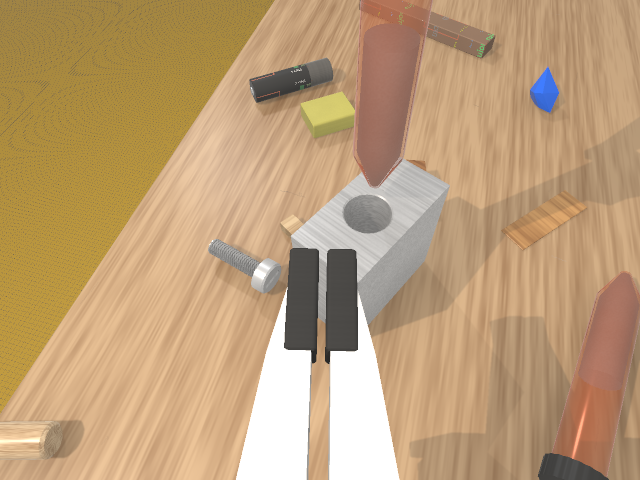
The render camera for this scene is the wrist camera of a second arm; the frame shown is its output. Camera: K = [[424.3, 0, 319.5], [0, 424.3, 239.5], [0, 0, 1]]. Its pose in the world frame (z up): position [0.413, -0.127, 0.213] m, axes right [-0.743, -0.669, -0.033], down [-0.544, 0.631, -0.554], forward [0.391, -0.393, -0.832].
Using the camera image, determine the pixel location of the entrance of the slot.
(367, 212)
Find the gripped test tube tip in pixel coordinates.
(374, 184)
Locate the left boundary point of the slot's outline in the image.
(343, 210)
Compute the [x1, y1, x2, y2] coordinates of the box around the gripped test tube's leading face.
[368, 179, 380, 188]
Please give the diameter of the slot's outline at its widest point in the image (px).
49
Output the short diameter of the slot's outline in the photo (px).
38
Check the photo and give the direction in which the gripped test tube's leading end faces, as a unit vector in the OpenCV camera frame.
[0.02, 0.59, 0.81]
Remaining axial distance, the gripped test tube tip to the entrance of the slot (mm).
10 mm
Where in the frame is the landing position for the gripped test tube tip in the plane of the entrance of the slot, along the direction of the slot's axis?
(372, 198)
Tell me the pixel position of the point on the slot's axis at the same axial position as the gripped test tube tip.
(369, 197)
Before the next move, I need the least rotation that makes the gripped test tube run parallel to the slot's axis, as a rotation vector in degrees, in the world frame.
[-2, -1, 0]
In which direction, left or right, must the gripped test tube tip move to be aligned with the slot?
left
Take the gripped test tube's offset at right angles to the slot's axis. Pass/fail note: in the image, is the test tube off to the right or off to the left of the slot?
Off to the right
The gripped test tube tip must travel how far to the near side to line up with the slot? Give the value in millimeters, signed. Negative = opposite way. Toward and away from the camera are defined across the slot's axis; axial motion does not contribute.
+8
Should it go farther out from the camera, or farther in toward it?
Farther in toward the camera, 8 mm.
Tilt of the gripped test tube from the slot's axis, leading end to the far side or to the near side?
near side
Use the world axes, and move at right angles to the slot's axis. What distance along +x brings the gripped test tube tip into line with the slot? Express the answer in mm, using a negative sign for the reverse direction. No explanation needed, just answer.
-3
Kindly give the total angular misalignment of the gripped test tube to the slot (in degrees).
2.3
